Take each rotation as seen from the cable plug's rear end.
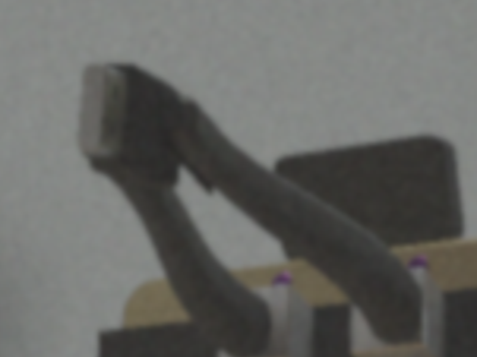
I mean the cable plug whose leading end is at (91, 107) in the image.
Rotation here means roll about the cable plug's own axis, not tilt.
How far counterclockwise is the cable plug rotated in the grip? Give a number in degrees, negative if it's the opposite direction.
+9

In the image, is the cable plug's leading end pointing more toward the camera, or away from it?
toward
